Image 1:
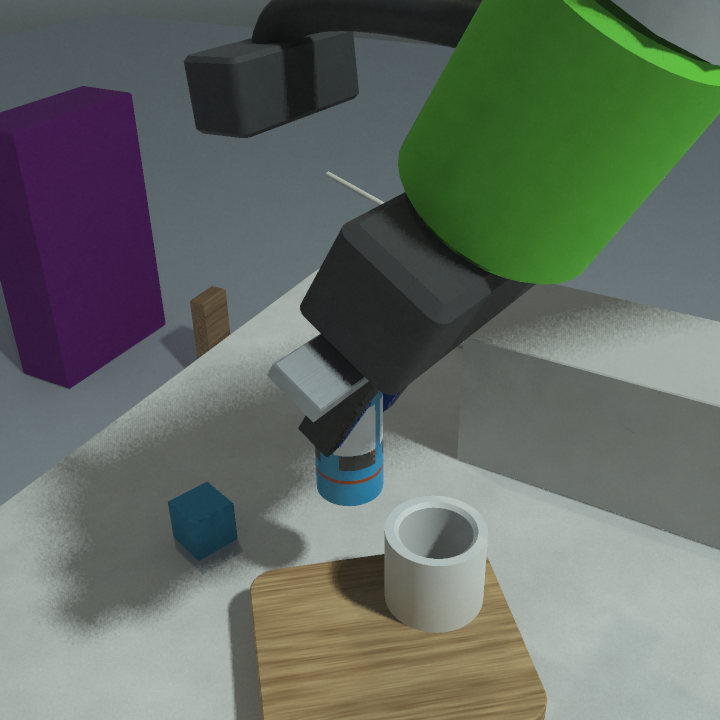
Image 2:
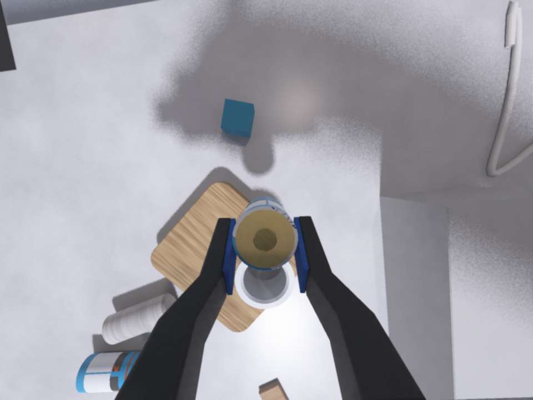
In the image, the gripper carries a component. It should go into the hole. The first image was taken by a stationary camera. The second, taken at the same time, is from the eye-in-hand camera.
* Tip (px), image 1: (350, 485)
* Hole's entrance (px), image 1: (436, 529)
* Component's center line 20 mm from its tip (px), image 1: (348, 443)
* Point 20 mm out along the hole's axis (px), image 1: (437, 486)
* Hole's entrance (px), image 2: (264, 280)
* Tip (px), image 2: (264, 217)
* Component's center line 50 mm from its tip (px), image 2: (265, 239)
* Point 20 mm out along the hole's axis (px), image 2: (265, 296)
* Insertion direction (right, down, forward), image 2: [-0.01, -0.09, 1.00]
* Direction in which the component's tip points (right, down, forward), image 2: [-0.01, -0.09, 1.00]
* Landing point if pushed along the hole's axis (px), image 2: (264, 217)
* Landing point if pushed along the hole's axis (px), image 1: (350, 487)

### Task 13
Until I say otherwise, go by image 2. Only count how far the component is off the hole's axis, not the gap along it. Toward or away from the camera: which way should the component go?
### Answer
Away from the camera

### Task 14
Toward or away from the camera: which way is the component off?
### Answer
Toward the camera
